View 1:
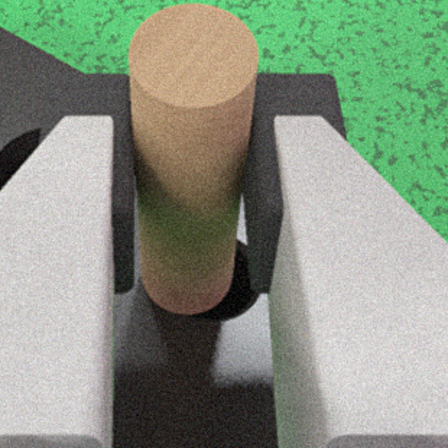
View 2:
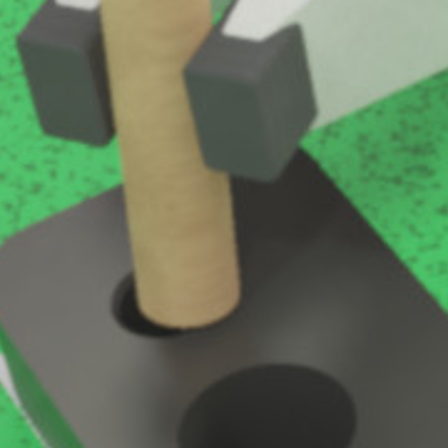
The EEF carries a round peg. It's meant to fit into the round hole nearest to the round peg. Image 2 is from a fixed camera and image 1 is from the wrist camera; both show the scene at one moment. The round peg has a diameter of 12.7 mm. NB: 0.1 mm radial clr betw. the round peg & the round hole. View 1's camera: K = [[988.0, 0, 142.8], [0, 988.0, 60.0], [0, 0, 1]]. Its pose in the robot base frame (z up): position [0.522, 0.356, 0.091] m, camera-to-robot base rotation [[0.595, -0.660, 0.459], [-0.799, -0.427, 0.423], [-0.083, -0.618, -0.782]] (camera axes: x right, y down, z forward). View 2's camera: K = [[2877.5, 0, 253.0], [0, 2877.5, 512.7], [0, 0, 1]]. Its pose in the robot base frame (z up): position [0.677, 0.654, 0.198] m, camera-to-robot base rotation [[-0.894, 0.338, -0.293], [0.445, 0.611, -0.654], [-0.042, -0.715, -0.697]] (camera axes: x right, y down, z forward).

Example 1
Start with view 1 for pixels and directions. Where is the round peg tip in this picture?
(186,270)
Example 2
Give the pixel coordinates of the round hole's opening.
(210,275)
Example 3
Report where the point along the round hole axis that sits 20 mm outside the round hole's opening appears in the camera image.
(218,187)
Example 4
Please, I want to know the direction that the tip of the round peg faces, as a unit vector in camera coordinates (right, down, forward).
[0.02, 0.59, 0.81]
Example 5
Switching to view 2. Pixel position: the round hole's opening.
(167,297)
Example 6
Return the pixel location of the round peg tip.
(189,296)
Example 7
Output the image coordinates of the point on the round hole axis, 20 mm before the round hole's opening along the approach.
(136,179)
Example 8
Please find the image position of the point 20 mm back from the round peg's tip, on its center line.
(173,163)
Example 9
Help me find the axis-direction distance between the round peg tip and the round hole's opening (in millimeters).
1.1
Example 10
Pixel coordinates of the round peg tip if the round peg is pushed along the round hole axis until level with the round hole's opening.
(190,302)
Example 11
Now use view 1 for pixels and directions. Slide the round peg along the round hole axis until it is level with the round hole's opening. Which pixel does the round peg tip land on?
(186,275)
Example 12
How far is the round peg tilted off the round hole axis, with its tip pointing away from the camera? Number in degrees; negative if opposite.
9
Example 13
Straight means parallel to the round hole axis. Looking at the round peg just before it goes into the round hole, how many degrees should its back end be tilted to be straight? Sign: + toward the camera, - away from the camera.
-9°
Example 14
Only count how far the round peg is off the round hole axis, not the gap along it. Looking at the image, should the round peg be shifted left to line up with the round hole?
No
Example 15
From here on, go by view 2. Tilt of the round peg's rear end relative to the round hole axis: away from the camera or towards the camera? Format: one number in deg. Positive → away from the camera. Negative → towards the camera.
6
